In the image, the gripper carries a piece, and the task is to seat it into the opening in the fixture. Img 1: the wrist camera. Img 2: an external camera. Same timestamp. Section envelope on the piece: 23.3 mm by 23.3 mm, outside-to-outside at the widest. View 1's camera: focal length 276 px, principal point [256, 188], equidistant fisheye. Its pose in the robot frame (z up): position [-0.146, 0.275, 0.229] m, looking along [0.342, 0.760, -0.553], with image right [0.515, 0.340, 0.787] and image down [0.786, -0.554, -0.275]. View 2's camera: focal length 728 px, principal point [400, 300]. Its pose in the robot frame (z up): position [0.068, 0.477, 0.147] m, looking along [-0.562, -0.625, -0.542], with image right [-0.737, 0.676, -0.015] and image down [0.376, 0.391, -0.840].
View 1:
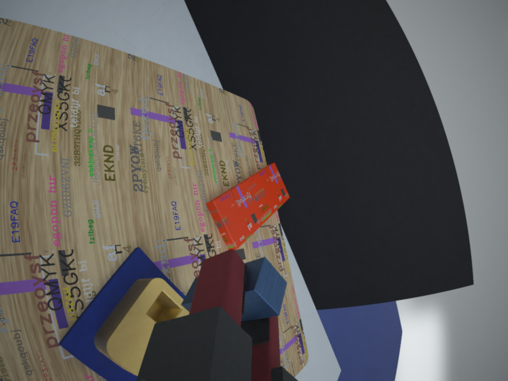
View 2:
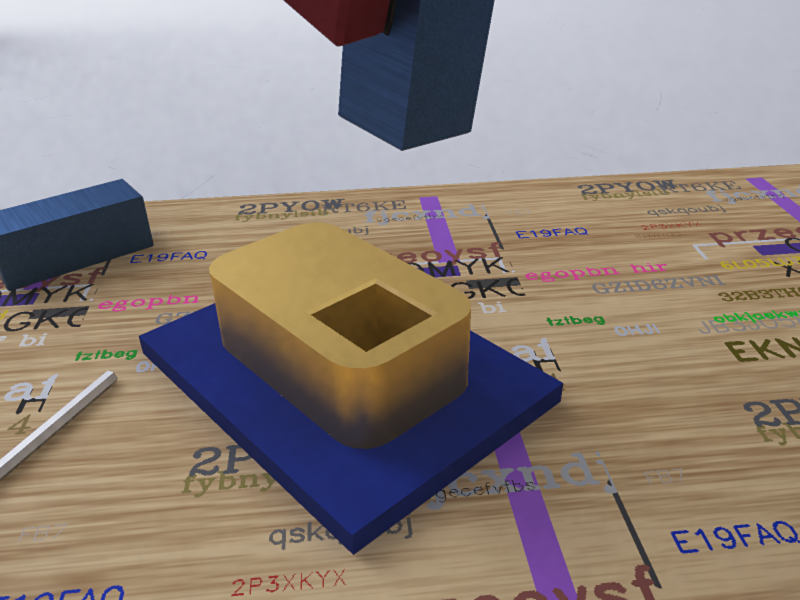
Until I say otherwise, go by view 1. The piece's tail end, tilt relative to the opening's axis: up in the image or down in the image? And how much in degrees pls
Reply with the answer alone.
8° up

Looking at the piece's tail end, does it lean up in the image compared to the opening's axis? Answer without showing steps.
Yes

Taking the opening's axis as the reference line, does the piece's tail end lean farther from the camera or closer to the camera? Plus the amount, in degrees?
1° farther

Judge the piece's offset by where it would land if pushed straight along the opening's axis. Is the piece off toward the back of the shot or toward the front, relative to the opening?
Toward the front

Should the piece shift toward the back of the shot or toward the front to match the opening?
Toward the back

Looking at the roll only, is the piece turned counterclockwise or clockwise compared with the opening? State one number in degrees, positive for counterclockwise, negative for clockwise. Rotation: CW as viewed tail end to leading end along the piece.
0

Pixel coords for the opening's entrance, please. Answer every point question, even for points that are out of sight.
[165, 311]

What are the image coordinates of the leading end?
[199, 301]

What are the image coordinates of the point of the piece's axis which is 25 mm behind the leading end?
[226, 296]

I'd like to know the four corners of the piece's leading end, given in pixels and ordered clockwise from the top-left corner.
[195, 279], [216, 299], [204, 324], [181, 304]

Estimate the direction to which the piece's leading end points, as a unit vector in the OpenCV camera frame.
[-0.78, 0.39, 0.48]

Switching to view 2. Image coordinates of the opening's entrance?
[371, 312]

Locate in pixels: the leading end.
[404, 125]

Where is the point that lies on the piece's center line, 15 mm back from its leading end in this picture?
[412, 64]

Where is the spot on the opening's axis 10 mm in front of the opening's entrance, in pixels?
[369, 281]

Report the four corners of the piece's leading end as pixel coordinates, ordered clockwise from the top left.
[341, 117], [406, 103], [467, 133], [401, 151]

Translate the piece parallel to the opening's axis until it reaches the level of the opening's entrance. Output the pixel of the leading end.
[406, 301]

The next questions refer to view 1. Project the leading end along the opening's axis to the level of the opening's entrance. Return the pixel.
[158, 300]
